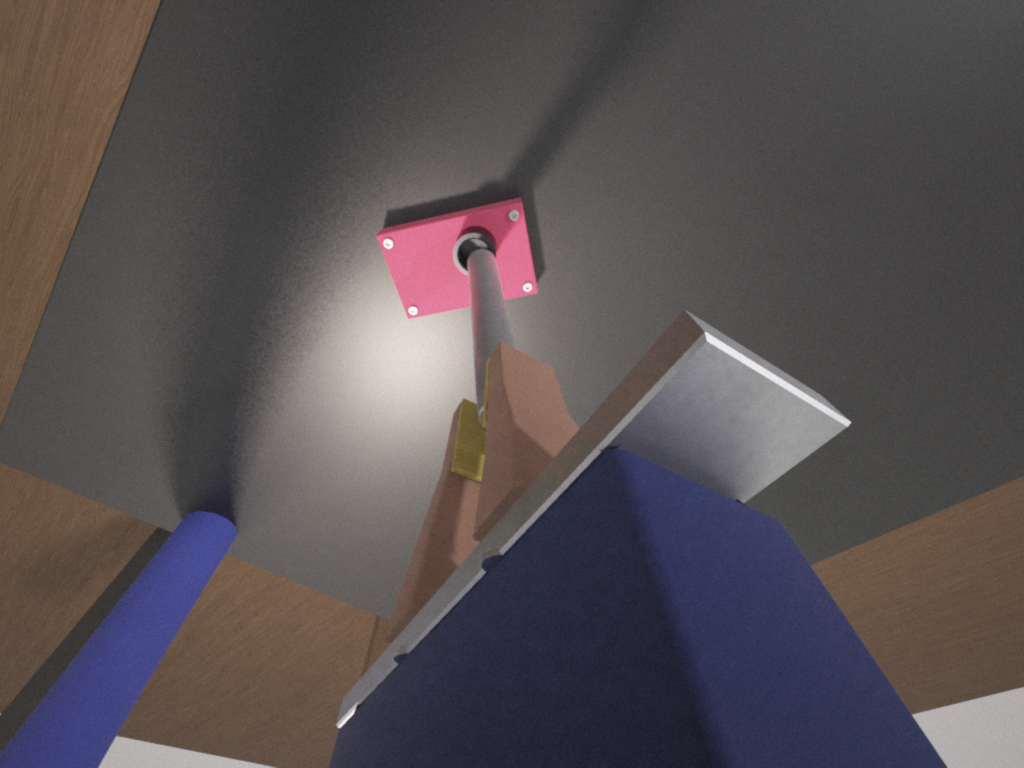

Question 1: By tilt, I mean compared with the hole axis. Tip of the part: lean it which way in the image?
Right
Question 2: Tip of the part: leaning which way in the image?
Left
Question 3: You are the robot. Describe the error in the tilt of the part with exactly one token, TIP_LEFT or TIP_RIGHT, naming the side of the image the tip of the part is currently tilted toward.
TIP_LEFT
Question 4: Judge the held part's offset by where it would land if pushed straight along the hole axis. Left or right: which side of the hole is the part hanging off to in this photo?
right
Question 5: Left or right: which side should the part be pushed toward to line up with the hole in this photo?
left
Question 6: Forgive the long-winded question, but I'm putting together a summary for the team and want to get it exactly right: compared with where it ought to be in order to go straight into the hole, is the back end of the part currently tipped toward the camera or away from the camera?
Away
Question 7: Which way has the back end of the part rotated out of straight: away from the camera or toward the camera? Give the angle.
Away from the camera, 2°
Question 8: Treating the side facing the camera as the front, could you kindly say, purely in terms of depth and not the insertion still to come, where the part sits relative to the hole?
Behind it
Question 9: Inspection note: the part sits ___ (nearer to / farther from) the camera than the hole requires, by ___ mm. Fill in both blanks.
Farther from, 1.5 mm
